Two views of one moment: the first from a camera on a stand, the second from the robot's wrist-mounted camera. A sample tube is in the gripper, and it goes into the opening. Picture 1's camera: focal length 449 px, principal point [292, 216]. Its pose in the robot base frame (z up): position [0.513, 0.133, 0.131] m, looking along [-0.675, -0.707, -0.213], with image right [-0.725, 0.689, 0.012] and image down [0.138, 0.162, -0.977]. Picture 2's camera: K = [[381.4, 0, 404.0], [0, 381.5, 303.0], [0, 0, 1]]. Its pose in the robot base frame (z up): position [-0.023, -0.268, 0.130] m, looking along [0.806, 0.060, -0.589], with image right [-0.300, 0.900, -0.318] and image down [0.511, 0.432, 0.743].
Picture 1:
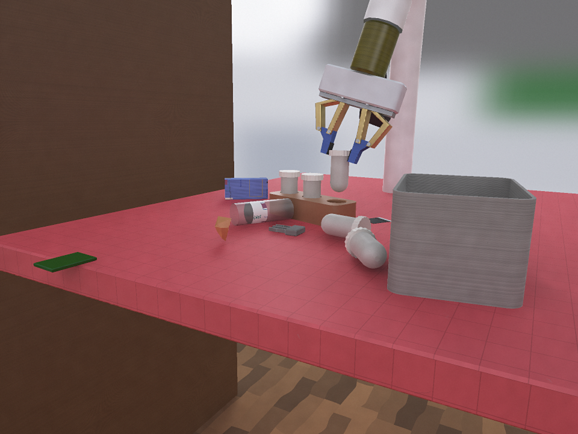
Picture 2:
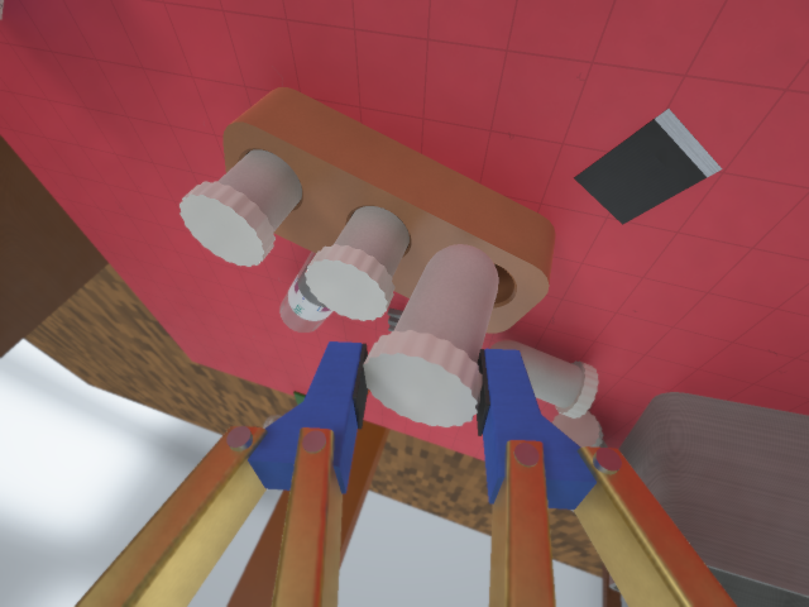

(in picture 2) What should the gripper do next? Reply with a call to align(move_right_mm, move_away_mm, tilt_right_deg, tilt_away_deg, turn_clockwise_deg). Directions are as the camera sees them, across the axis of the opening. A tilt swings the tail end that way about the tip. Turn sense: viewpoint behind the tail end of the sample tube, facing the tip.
align(7.0, 19.6, 2, 5, 0)
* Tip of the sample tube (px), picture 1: [338, 192]
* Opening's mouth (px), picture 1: [336, 201]
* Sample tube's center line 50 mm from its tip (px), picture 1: [340, 153]
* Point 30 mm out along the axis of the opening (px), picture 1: [337, 177]
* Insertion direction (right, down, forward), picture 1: [-0.01, 0.98, 0.21]
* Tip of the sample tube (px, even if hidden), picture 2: [468, 260]
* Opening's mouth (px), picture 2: [481, 285]
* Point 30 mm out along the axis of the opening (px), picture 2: [464, 348]
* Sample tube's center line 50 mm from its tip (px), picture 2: [422, 380]
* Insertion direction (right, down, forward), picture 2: [0.32, -0.74, 0.59]
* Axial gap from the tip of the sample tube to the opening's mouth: 8.4 mm
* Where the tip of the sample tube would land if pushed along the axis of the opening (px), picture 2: [473, 243]
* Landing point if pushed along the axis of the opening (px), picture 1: [338, 198]

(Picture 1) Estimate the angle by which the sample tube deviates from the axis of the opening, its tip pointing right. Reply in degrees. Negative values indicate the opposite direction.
0

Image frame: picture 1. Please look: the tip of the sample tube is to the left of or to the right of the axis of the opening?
Right

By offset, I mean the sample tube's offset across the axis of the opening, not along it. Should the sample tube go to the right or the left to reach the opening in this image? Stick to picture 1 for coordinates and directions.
The left
